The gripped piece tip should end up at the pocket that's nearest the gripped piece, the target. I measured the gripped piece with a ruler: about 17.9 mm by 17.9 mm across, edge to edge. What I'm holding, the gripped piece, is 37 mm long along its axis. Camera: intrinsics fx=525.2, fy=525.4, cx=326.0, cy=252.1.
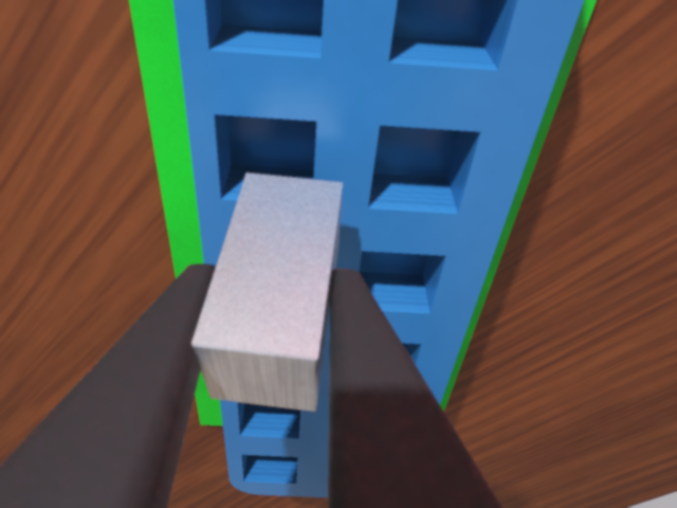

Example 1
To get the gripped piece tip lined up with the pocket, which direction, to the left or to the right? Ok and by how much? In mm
Left, 7 mm
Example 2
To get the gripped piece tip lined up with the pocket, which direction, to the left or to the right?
Left
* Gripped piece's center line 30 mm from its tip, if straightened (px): (283, 325)
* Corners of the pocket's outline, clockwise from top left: (213, 114), (317, 121), (312, 205), (220, 199)
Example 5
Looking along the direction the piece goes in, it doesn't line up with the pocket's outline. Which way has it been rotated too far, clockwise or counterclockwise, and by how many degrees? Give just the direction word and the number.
counterclockwise 2
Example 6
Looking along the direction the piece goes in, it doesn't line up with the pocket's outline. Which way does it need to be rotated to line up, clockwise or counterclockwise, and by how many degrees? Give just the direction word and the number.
clockwise 2
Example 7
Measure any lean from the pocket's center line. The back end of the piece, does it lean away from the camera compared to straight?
Yes
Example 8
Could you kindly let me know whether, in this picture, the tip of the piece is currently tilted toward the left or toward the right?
The tip is tilted toward the right.
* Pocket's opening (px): (266, 162)
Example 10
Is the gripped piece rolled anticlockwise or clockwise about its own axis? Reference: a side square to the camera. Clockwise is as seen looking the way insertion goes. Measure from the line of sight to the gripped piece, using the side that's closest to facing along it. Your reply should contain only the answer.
Anticlockwise
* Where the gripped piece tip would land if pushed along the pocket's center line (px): (297, 193)
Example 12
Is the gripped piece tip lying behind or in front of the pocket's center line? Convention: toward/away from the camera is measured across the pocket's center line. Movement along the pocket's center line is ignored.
Behind
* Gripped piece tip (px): (295, 210)
